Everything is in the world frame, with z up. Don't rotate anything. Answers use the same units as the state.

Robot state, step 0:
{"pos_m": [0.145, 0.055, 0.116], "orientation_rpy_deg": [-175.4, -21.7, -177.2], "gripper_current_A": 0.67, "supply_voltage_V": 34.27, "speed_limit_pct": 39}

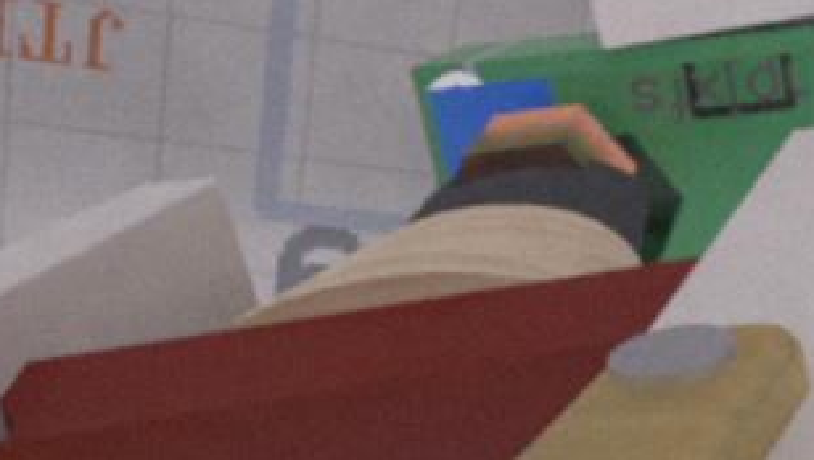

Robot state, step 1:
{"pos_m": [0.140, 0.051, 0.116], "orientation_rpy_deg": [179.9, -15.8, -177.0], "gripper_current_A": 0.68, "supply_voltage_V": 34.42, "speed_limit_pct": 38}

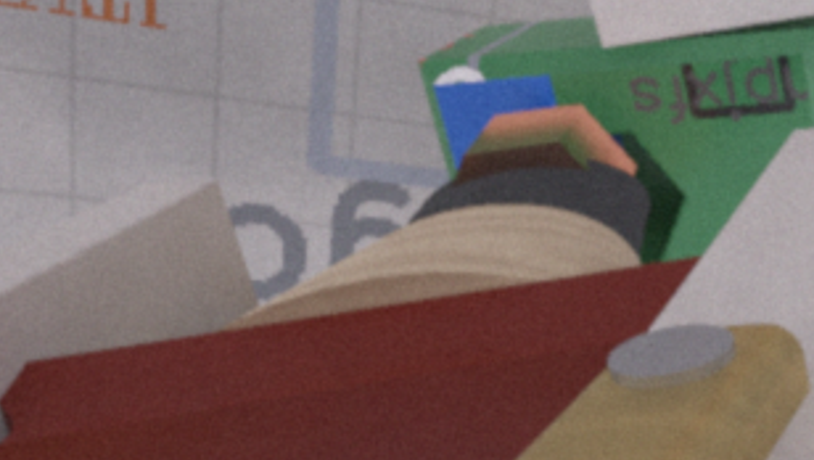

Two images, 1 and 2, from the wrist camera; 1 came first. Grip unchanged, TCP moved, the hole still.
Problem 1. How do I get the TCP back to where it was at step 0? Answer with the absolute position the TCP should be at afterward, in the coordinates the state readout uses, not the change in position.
[0.145, 0.055, 0.116]
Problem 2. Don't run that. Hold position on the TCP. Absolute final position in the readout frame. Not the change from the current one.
[0.140, 0.051, 0.116]
